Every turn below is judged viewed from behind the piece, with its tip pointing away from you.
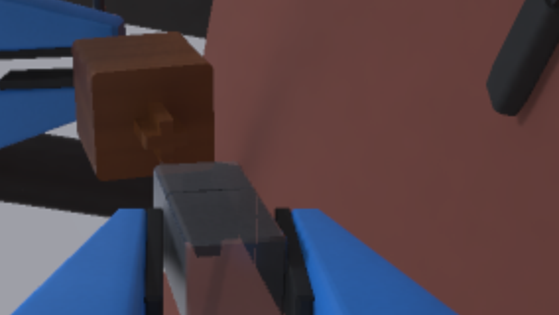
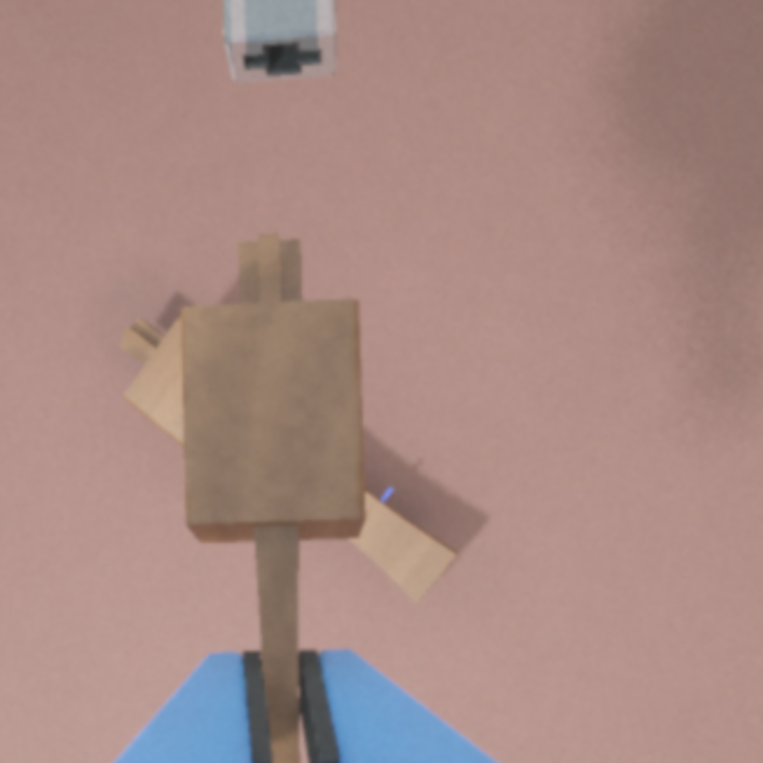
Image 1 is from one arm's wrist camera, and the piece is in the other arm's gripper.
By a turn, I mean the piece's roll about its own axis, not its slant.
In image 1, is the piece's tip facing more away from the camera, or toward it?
toward
